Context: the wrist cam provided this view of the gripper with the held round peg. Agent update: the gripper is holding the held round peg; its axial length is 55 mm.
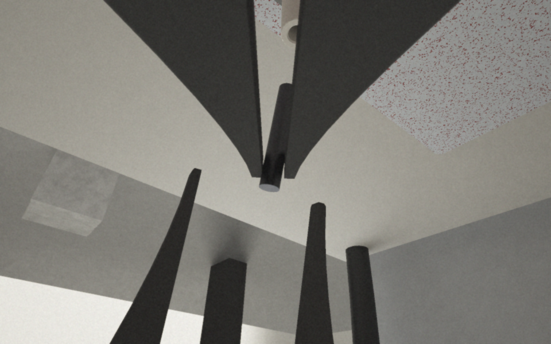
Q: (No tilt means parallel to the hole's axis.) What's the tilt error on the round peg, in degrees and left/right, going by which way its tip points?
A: 9° right
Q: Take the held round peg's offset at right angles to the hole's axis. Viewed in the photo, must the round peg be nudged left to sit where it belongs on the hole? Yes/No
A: No
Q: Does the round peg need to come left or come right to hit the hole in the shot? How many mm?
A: Right, 5.0 mm
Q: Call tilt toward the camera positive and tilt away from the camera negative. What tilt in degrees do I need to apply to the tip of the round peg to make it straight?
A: -12°
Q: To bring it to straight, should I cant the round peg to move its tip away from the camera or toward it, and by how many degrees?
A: Tip away from the camera, 12°
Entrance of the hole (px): (297, 34)
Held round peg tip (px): (288, 88)
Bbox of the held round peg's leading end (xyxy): [279, 83, 297, 94]
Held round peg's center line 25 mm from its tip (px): (280, 131)
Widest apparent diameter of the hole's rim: 18 px
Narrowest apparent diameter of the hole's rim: 16 px
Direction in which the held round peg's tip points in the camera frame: [0.17, -0.90, 0.39]
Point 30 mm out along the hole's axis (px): (297, 67)
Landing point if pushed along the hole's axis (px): (288, 37)
